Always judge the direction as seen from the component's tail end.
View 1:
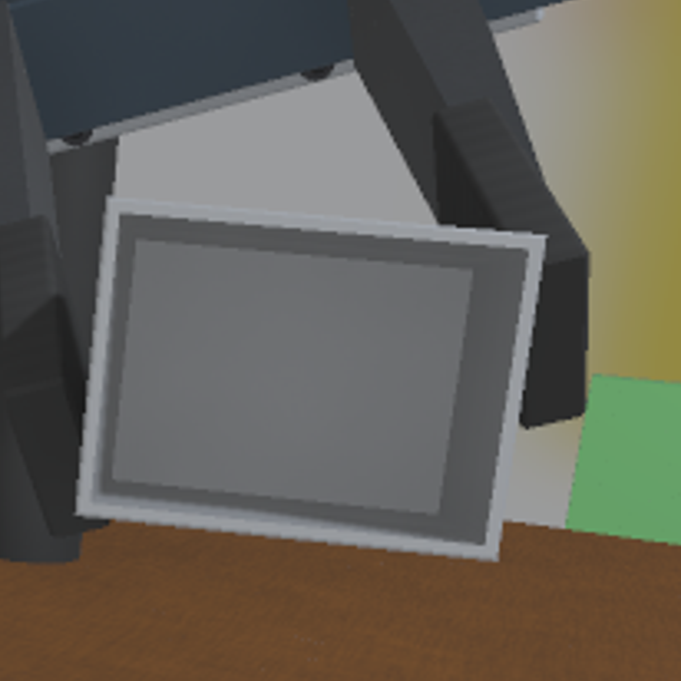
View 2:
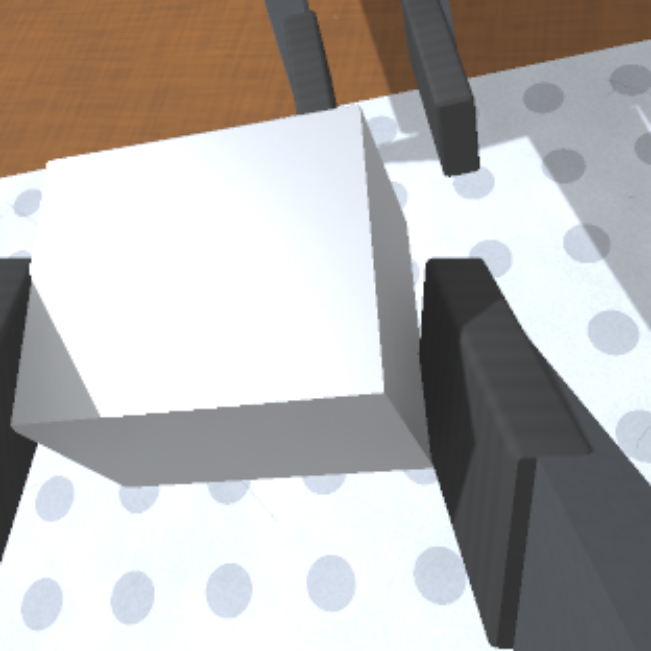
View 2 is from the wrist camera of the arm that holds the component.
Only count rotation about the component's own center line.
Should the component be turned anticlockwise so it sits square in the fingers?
no
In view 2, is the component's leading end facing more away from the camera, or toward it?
away
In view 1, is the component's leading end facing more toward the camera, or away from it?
toward
